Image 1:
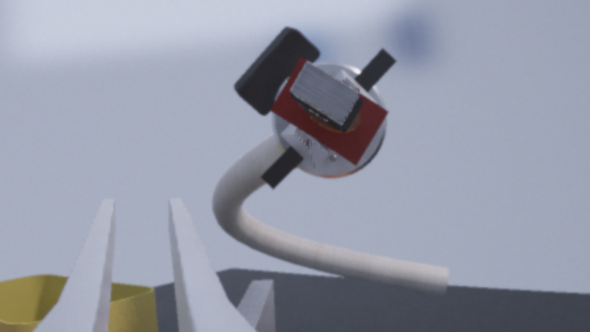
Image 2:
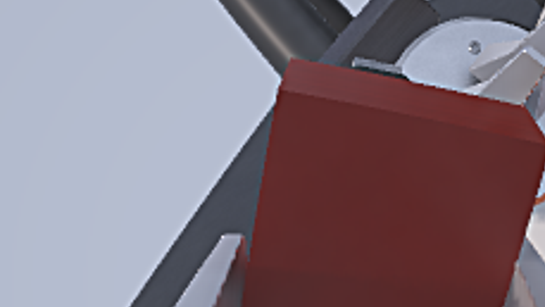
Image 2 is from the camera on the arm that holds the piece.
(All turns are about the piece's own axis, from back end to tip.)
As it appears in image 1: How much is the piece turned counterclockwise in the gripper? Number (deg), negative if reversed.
12.5
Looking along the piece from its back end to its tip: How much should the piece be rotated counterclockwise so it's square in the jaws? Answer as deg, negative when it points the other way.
12.5
